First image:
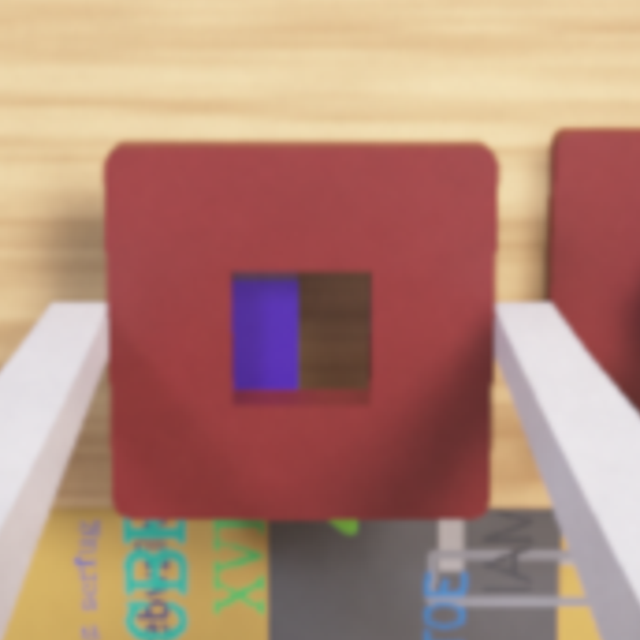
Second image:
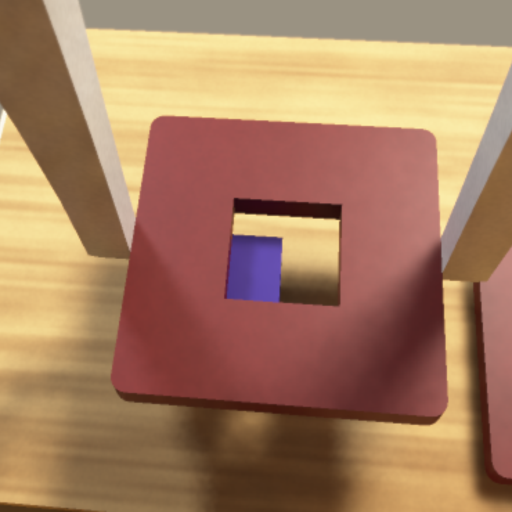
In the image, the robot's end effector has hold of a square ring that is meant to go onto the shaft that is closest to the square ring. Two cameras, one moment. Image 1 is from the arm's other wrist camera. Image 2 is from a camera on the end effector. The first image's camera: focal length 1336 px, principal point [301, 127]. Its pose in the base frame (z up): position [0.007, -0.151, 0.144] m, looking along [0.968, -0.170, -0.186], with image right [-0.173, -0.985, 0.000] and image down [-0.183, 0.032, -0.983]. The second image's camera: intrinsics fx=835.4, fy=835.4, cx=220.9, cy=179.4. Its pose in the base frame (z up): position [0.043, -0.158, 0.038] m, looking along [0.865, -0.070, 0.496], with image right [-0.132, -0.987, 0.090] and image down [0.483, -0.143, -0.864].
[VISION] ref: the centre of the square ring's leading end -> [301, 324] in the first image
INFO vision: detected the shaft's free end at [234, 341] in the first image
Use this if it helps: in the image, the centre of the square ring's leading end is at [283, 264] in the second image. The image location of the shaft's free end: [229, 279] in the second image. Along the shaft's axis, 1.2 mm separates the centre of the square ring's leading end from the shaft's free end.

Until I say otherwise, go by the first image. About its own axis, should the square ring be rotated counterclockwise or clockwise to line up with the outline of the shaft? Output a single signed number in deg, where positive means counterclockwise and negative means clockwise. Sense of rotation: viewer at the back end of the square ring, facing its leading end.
0
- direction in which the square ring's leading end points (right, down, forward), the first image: [0.00, -0.19, 0.98]
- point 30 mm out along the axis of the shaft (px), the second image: [221, 180]
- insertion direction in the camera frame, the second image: [0.04, 0.50, 0.86]
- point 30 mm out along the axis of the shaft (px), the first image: [219, 445]
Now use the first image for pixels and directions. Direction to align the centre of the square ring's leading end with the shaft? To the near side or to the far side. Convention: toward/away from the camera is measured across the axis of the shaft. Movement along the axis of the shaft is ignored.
far side
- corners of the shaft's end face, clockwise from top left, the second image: [184, 231], [282, 237], [277, 331], [173, 324]
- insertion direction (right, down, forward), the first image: [0.00, -0.19, 0.98]
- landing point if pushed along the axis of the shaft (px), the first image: [301, 321]
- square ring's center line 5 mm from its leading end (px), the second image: [284, 250]
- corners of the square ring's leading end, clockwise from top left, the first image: [108, 139], [494, 139], [484, 500], [118, 500]
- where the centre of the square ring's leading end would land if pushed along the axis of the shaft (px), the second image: [283, 267]
